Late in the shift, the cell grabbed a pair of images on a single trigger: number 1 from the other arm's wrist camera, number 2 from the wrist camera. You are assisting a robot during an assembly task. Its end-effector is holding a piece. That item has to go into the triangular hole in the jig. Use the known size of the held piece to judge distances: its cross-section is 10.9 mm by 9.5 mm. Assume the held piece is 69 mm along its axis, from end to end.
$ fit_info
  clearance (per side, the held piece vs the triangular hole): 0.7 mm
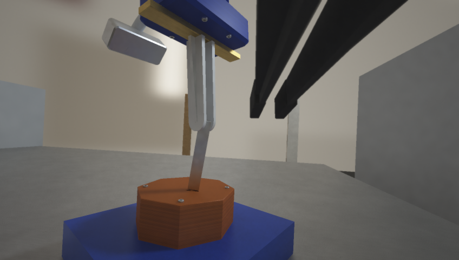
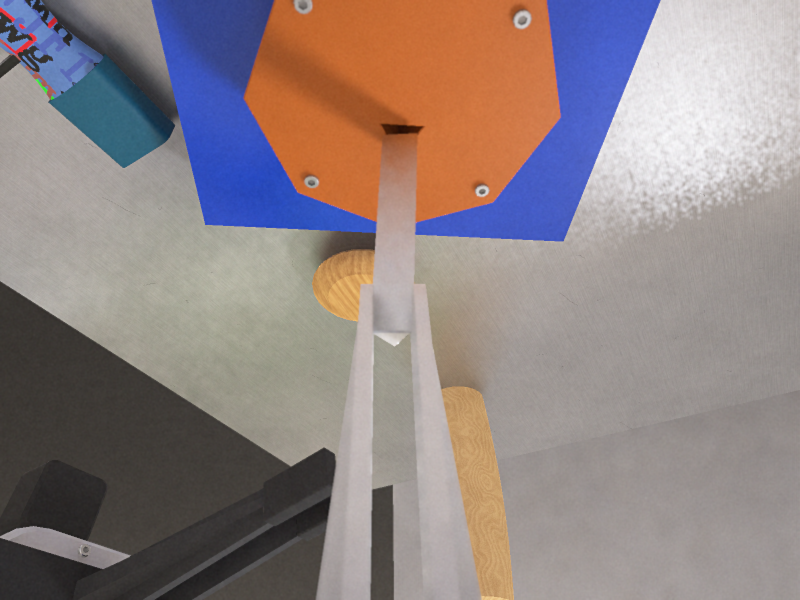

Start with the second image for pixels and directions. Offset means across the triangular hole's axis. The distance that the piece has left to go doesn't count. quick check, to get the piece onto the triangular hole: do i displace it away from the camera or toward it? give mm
toward the camera, 0.6 mm
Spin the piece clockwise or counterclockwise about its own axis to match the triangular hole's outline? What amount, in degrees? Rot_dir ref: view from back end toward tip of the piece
10 degrees clockwise
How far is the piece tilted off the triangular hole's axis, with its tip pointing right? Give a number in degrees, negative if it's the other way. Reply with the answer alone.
+3
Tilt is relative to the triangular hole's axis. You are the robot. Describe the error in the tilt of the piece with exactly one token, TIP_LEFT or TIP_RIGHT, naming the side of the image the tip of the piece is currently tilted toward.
TIP_RIGHT
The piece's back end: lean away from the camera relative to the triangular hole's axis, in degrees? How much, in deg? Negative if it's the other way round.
+12
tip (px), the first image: x=193, y=188
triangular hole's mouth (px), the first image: x=193, y=189
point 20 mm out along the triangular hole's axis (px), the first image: x=194, y=169
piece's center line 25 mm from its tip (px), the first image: x=198, y=164
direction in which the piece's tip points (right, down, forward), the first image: [-0.19, 0.97, 0.16]
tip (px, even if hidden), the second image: x=400, y=140
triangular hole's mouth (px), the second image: x=400, y=136
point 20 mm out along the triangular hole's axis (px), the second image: x=402, y=174
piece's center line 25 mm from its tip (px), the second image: x=398, y=203
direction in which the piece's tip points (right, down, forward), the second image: [0.04, -0.87, 0.48]
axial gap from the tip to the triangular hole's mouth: 1.3 mm
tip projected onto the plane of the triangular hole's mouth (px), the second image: x=400, y=138
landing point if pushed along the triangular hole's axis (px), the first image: x=193, y=189
